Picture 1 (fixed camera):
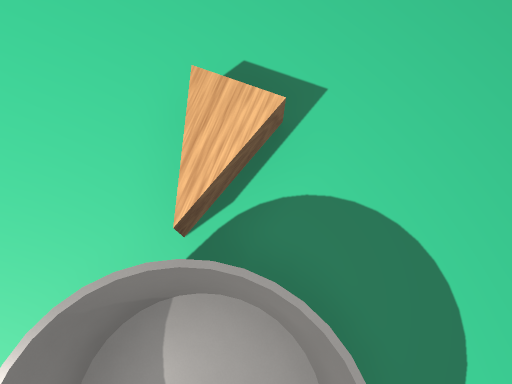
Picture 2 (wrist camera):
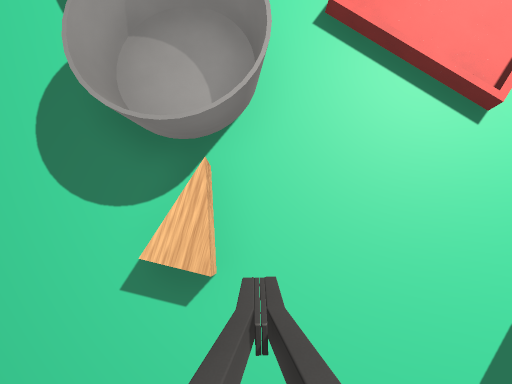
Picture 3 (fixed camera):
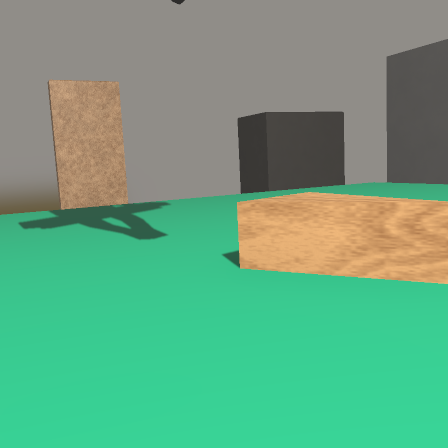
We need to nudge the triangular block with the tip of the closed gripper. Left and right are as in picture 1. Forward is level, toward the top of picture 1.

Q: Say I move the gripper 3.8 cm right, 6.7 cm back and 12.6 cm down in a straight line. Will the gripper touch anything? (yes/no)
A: yes
